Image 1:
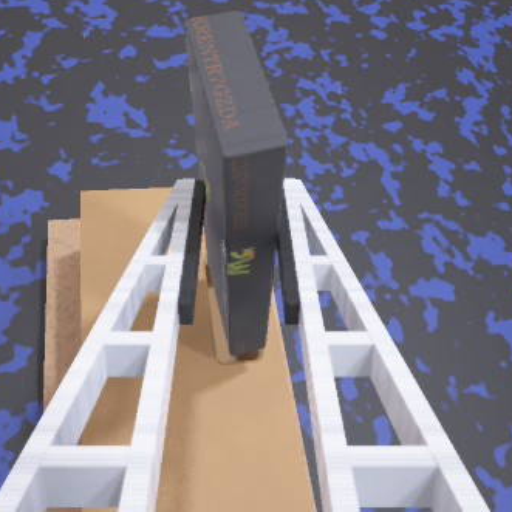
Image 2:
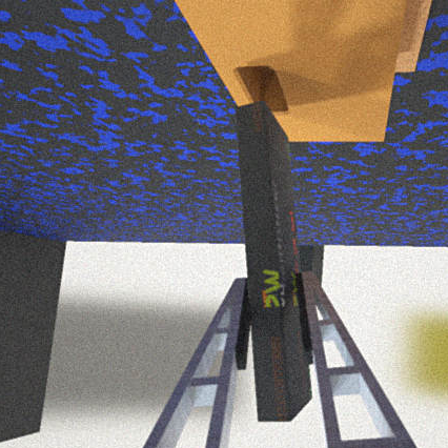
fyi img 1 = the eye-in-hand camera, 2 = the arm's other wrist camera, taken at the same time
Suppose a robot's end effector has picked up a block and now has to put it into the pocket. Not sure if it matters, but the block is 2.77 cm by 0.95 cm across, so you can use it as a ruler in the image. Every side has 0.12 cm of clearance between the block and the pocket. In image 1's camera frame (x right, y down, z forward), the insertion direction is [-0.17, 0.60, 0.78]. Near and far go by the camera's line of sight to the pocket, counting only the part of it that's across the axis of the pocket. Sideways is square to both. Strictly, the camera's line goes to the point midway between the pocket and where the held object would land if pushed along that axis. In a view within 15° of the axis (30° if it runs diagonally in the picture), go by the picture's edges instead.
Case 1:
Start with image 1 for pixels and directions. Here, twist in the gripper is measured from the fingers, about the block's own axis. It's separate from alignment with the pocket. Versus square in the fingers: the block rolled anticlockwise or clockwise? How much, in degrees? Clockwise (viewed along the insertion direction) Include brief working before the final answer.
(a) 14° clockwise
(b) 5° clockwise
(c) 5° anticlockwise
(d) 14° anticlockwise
Across its tip, its midline runs from (217, 305) to (252, 297)
Square in the fingers, that would run from (217, 301) to (253, 301)
So it's rolled about 14° anticlockwise
Answer: d
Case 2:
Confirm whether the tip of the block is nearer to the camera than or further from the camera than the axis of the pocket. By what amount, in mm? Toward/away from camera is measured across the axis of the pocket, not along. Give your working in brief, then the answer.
Image 1: tip at (235, 301), pocket at (231, 306)
Image 2: tip at (263, 123), pocket at (264, 93)
Let g be the gap along the axis, d the offset away from image 1's camera, and s the offset to the right in image 1
s ≈ 0.3 mm
In image 1 it looks 1.7 mm out along the axis: 0.41 g + 0.91 d = 1.7
In image 2 it looks 9.1 mm out along the axis: 0.88 g + 0.45 d - 0.11 s = 9.1
Solving: g = 12.2 mm, d = -3.6 mm
Answer: nearer, 3.6 mm
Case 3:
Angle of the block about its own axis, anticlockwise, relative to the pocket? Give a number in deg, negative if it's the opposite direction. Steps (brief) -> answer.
Across its tip, its midline runs from (217, 305) to (252, 297)
Matched to the pocket, that would run from (217, 303) to (253, 298)
So it's rolled about 5° anticlockwise
Answer: 5
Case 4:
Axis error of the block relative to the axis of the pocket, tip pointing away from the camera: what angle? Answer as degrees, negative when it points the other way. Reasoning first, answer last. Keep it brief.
Tip at (235, 301)
50 mm back along its center line: (234, 207)
If it were straight, that would be at (275, 201)
The difference has a component of 18.8 px nearer to the camera
At about 4.17 px/mm, that's 18.8 / 4.17 = 4.5 mm
Its back end leans asin(4.5 / 50) = 5° that way, so its tip points further from the camera
Answer: 5
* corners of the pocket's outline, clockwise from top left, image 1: (204, 259), (244, 257), (261, 358), (218, 362)
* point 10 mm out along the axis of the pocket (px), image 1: (237, 292)
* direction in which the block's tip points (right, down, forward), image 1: [0.00, 0.58, 0.82]
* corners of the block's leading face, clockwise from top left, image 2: (233, 107), (264, 99), (288, 137), (263, 142)
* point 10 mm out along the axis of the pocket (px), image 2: (262, 121)
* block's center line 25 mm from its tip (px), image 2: (270, 197)
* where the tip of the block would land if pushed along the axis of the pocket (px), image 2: (267, 88)
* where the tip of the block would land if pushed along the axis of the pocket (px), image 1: (228, 318)
